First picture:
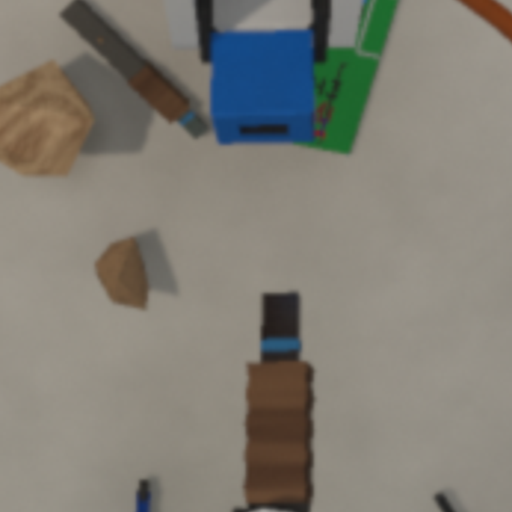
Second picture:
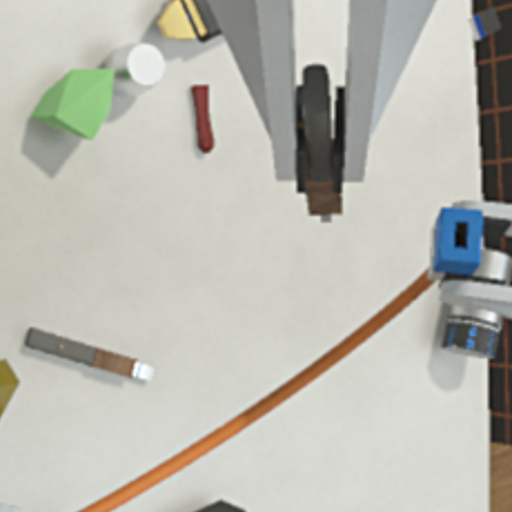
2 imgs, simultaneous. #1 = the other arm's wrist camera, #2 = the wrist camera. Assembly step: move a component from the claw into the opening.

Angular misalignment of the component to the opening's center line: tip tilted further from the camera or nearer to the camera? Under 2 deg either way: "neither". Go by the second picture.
neither

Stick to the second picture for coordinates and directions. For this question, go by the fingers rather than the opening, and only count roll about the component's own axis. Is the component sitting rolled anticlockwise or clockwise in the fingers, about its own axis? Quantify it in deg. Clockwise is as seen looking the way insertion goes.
anticlockwise, 3 deg

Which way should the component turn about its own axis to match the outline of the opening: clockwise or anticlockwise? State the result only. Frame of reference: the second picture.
clockwise

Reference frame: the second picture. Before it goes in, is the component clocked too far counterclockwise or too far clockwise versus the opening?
counterclockwise

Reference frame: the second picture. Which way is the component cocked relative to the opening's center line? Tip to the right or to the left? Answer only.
right

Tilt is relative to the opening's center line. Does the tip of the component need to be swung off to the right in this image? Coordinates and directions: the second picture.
No.
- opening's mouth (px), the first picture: [264, 129]
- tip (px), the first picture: [281, 294]
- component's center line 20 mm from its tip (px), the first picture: [280, 419]
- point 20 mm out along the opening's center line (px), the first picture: [264, 270]
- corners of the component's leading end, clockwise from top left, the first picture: [261, 293], [299, 291], [301, 295], [265, 296]
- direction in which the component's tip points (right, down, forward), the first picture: [0.02, -0.91, 0.43]
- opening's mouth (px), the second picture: [461, 234]
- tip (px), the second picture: [325, 210]
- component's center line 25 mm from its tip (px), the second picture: [322, 173]
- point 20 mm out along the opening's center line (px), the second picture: [474, 212]
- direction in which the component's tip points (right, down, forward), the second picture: [0.03, 0.33, 0.94]
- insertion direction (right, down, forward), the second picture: [0.01, 0.31, 0.95]
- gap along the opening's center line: 13.9 mm
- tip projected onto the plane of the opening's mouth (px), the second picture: [325, 226]
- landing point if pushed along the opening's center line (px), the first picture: [281, 211]

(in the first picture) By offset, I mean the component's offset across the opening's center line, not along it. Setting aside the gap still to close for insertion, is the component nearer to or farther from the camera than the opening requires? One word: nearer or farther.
farther

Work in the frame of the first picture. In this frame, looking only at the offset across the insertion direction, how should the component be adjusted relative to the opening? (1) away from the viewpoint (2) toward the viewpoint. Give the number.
2
